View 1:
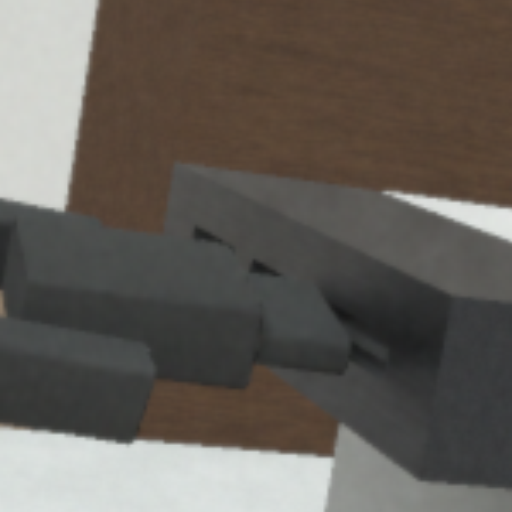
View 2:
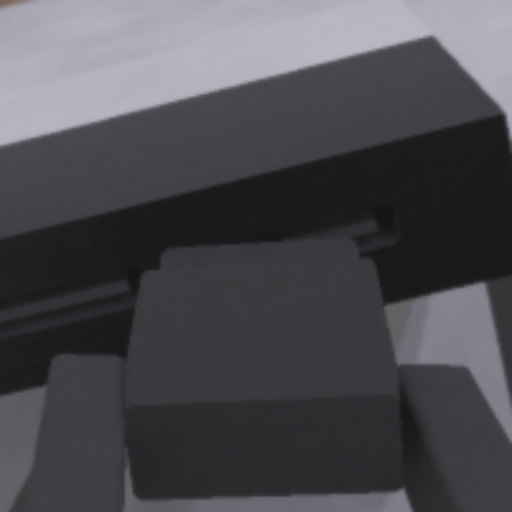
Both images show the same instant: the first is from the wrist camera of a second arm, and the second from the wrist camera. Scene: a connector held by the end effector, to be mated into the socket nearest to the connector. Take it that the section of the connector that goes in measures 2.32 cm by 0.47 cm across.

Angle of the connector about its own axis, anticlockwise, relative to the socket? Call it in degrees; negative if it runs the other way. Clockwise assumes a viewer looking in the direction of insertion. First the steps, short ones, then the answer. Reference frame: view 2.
Across its tip, its midline runs from (162, 265) to (357, 254)
Matched to the socket, that would run from (164, 278) to (355, 240)
So it's rolled about 9° clockwise
So: -9
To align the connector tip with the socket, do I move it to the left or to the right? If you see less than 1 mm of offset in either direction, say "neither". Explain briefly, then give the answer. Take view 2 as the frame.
Tip at (258, 259), socket at (301, 246)
Gap along the axis ≈ 1.1 mm
Pushed straight in, it lands at (257, 255)
Its miss has a component of 44.9 px to the left
Scale that way ≈ 8.4 px/mm
Offset = 44.9 / 8.4 = 5.3 mm
So: Right
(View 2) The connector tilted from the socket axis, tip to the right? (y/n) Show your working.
Tip at (258, 259)
30 mm back along its center line: (261, 396)
If it were straight, that would be at (288, 392)
The difference has a component of 27.5 px to the left
At about 10.47 px/mm, that's 27.5 / 10.47 = 2.6 mm
Its rear end leans asin(2.6 / 30) = 5° that way, so its tip points to the right
So: Yes
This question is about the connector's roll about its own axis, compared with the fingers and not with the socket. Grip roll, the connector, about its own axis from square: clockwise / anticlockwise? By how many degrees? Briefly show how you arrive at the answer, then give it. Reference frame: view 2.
Across its tip, its midline runs from (162, 265) to (357, 254)
Square in the fingers, that would run from (161, 254) to (357, 265)
So it's rolled about 7° anticlockwise
So: Anticlockwise, 7°
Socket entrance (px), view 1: (351, 338)
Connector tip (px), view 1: (328, 326)
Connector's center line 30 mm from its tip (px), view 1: (86, 294)
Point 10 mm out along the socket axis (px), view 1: (273, 329)
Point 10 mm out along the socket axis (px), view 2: (313, 283)
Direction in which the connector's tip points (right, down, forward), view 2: [0.11, -0.30, 0.95]
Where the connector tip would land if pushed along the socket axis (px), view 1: (337, 327)
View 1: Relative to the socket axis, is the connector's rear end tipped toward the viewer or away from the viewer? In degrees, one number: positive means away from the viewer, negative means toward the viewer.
5
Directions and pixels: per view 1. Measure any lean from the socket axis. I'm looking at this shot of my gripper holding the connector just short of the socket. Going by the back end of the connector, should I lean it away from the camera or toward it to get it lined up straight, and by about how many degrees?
Toward the camera, 5°
